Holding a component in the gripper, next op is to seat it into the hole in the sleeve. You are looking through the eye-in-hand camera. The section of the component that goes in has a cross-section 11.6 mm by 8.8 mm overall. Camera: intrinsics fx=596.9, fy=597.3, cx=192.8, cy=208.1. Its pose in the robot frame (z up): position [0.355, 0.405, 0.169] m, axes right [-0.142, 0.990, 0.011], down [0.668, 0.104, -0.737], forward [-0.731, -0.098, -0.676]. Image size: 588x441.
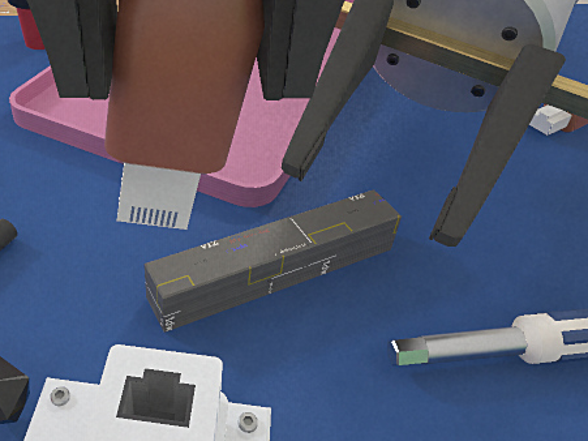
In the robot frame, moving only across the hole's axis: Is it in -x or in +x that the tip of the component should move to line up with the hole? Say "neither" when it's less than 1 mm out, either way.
+x
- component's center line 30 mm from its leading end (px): [182, 54]

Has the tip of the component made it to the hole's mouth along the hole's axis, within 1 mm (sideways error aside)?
no

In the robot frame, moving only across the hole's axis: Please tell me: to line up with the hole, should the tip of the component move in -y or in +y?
+y
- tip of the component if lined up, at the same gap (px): [148, 267]
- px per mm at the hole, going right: 5.1
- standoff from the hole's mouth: 39.3 mm

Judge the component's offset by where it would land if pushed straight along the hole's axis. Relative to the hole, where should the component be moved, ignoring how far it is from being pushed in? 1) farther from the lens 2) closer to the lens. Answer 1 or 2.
2

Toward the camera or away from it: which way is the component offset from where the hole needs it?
Away
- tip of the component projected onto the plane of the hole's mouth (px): [159, 347]

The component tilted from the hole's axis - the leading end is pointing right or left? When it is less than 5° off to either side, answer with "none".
left

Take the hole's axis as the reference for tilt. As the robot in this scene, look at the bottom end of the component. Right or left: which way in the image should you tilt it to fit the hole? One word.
right

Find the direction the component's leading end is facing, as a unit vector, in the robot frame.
[0.01, -0.17, -0.99]
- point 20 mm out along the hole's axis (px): [153, 341]
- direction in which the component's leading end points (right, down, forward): [-0.18, 0.71, 0.68]

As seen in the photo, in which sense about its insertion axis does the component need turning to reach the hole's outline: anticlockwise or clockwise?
clockwise
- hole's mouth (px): [156, 400]
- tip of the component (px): [152, 212]

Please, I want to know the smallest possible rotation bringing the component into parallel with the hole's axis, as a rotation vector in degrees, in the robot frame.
[10, 0, 0]

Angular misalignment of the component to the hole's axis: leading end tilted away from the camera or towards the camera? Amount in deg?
away, 2°

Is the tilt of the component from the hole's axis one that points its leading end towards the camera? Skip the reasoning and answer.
no
